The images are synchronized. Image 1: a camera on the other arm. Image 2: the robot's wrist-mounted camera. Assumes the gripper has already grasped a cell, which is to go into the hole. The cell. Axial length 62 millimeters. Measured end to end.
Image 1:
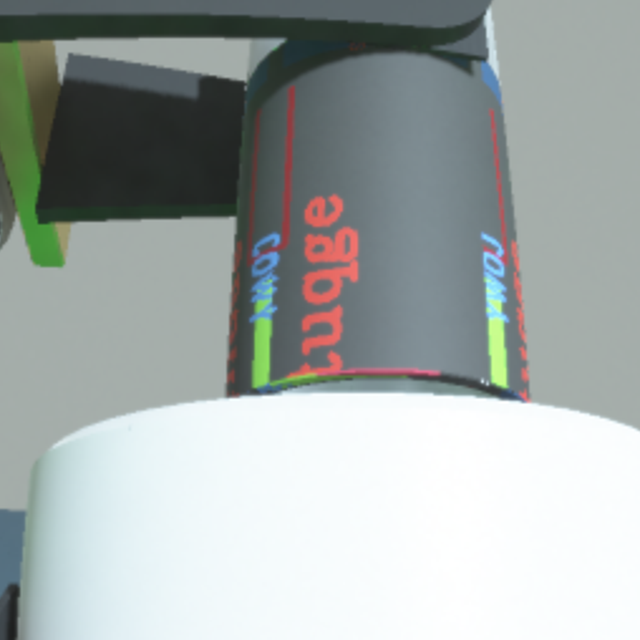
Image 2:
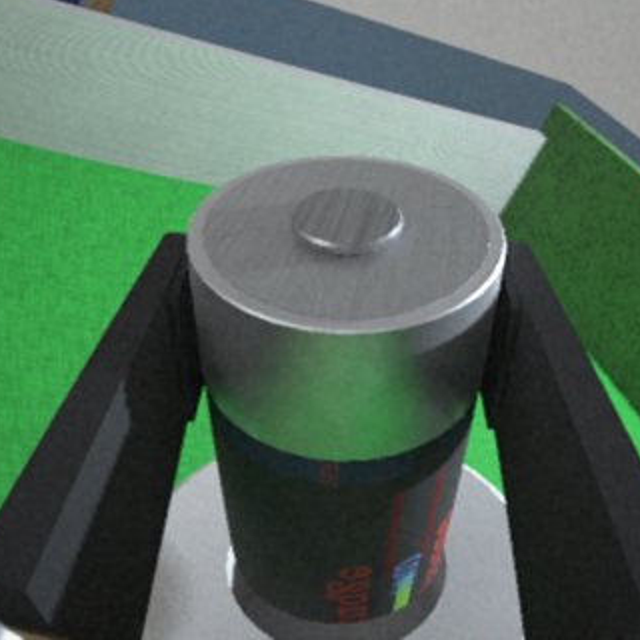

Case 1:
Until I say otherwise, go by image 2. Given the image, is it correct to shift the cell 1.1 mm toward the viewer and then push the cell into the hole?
Yes. It's already straight, so go ahead.
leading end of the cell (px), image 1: (377, 425)
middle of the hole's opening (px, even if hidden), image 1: (368, 490)
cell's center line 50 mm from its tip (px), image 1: (372, 62)
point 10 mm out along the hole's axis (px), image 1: (368, 400)
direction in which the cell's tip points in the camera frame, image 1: [0.00, 0.93, -0.36]
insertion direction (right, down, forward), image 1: [0.00, 0.93, -0.36]
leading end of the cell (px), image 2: (337, 536)
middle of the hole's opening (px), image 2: (337, 562)
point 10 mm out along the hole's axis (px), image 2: (338, 533)
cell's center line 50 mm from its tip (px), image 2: (344, 306)
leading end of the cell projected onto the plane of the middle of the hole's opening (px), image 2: (336, 557)
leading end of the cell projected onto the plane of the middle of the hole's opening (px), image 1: (378, 491)
